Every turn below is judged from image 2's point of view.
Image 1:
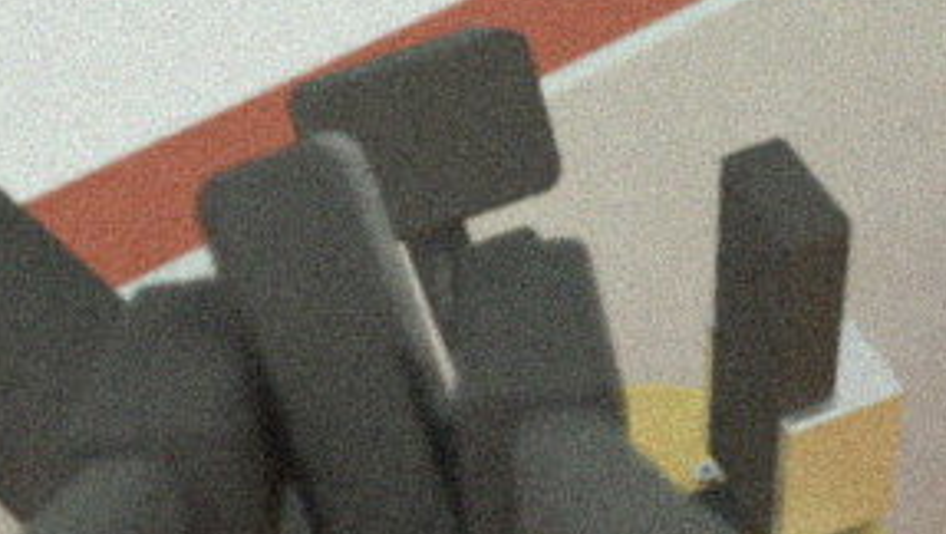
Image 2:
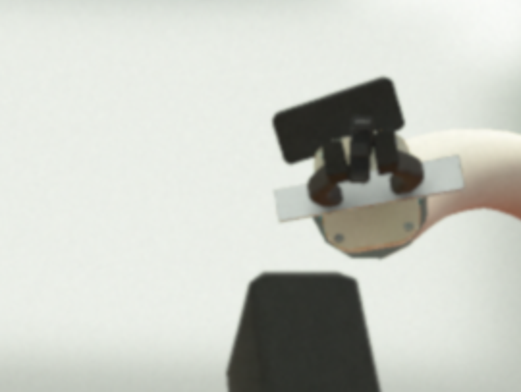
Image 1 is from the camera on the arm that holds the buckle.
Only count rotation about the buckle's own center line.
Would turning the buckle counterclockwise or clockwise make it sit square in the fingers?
Counterclockwise
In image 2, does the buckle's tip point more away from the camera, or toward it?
Toward
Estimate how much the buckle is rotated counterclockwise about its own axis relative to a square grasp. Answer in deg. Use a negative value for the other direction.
-13
